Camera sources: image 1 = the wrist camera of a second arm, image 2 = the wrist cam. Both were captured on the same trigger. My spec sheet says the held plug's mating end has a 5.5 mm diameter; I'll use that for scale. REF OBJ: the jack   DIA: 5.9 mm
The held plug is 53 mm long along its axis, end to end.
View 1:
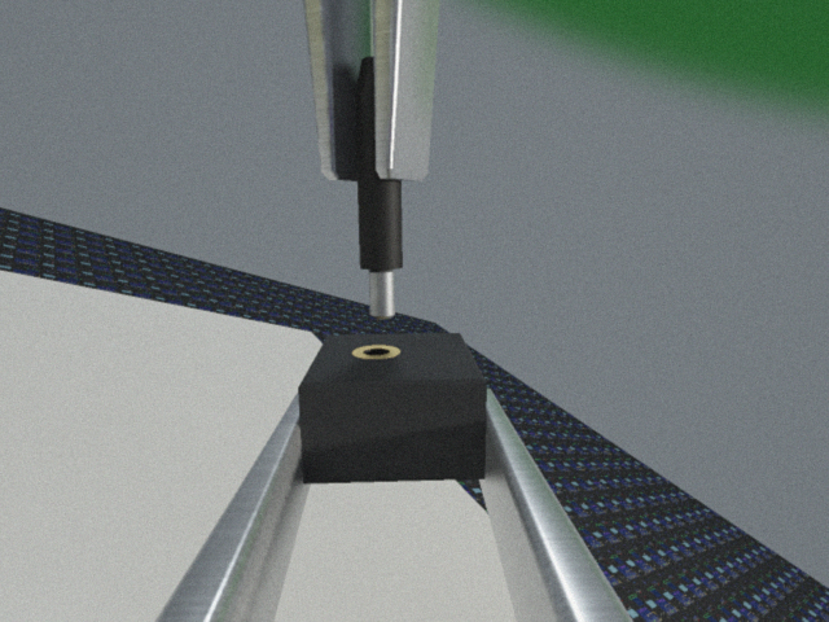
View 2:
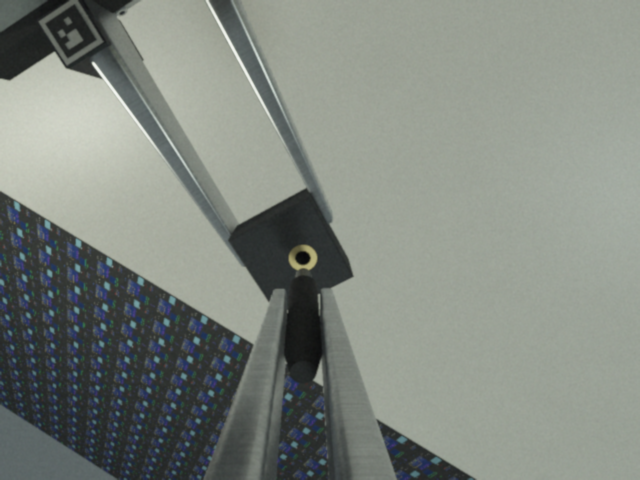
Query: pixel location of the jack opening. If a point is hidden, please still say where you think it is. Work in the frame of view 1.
(376,352)
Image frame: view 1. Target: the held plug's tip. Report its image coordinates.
(382,317)
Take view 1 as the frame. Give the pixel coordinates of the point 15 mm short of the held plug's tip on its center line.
(380,249)
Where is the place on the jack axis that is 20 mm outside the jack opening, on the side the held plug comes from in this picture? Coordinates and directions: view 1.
(374,259)
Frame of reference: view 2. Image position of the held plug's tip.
(303,274)
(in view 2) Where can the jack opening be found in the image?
(302,258)
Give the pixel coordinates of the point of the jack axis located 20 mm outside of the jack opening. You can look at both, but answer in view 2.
(302,281)
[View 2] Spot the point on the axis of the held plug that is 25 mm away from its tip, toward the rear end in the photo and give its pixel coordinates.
(303,309)
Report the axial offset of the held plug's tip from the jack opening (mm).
7.0
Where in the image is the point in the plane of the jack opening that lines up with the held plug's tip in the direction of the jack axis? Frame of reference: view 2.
(303,266)
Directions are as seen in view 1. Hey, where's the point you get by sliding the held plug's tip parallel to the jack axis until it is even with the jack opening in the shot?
(383,348)
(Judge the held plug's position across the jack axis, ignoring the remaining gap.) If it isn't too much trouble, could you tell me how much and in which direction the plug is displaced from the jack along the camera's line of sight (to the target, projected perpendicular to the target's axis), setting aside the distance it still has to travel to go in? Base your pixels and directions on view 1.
3.0 mm away from the camera
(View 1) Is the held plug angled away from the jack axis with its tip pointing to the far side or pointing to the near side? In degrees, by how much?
0°
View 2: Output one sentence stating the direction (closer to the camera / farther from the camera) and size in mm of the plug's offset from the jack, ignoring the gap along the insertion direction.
The plug is 3.3 mm farther from the camera.
